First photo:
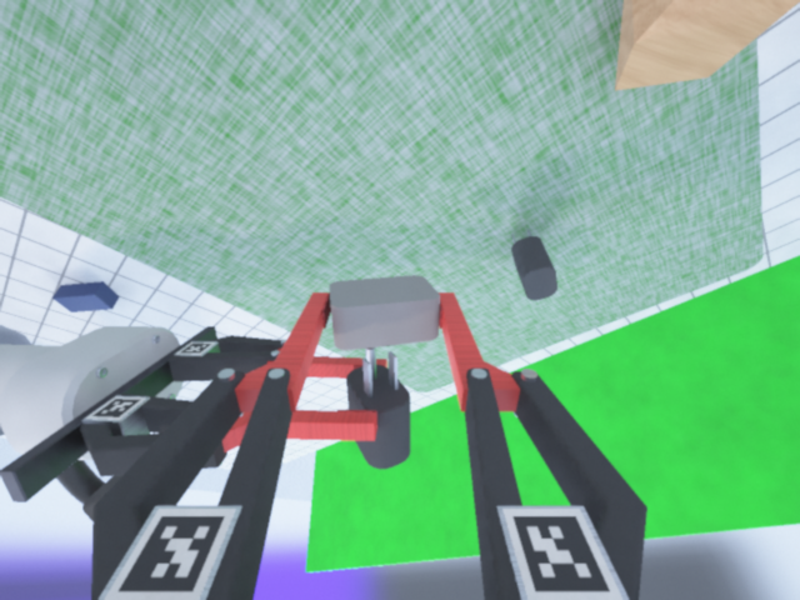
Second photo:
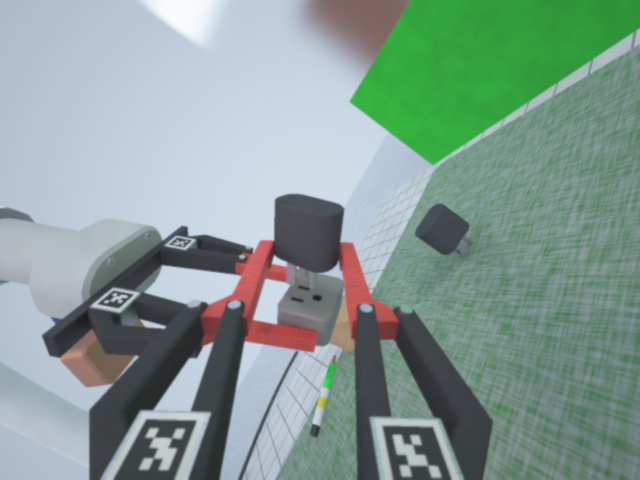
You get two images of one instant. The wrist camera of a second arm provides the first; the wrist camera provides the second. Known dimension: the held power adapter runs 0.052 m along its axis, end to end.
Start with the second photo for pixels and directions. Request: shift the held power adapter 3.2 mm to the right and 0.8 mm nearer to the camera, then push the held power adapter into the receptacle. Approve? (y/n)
No. Turn the held power adapter 16 degrees anticlockwise, as seen from its tail end. Then make that move, and push it straight in.
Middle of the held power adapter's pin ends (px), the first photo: [375, 352]
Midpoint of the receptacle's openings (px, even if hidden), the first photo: [373, 332]
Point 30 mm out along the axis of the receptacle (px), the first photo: [376, 387]
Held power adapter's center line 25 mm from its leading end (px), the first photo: [377, 397]
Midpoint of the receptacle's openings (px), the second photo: [308, 295]
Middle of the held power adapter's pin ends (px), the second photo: [303, 283]
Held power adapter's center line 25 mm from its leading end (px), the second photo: [306, 247]
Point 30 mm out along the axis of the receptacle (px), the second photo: [311, 253]
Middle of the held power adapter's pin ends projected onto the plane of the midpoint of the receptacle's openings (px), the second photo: [303, 294]
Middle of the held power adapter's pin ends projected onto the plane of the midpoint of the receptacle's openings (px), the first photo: [374, 335]
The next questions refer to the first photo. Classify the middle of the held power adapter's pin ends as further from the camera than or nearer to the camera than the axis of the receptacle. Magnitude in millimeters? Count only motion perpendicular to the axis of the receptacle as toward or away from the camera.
3.3 mm nearer
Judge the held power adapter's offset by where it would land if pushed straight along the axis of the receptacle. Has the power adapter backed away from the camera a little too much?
No
